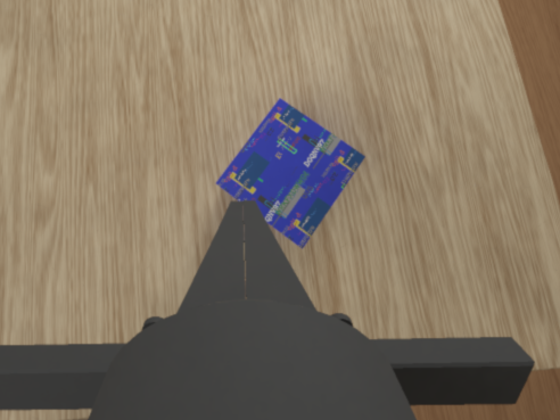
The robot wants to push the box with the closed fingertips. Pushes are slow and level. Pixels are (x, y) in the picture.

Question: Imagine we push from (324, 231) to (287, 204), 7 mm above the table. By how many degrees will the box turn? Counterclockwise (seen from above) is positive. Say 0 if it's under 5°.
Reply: -13
